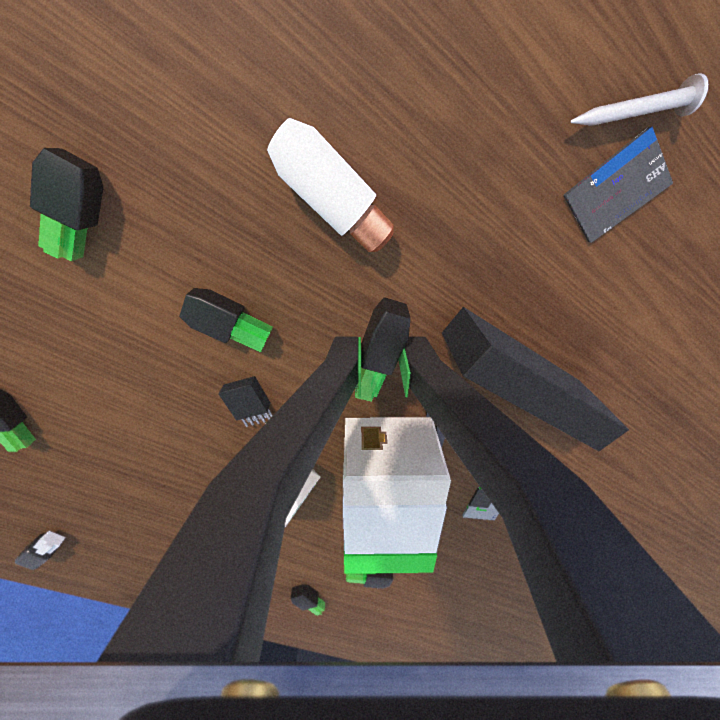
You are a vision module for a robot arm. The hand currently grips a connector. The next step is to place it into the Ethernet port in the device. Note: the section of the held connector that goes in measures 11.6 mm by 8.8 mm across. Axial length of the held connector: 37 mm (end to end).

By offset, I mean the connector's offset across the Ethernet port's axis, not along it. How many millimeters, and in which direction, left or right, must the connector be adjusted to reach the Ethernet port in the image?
3.9 mm, right
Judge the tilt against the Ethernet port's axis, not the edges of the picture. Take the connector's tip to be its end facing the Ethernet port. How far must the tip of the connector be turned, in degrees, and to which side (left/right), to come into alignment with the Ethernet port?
17 degrees, right
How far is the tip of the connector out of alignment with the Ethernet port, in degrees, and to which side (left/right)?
17 degrees, left
